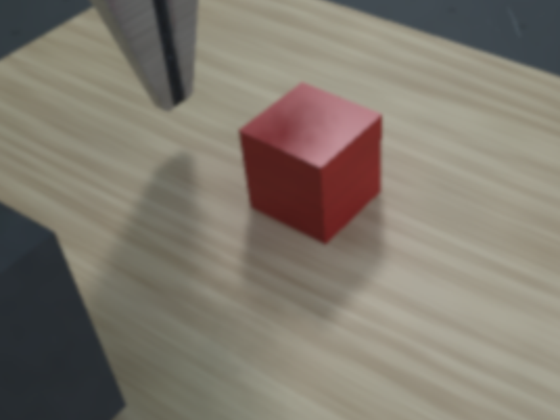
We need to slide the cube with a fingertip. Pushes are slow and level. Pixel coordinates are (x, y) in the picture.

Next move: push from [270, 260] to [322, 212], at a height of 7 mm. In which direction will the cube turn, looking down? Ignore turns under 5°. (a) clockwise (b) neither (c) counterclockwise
c
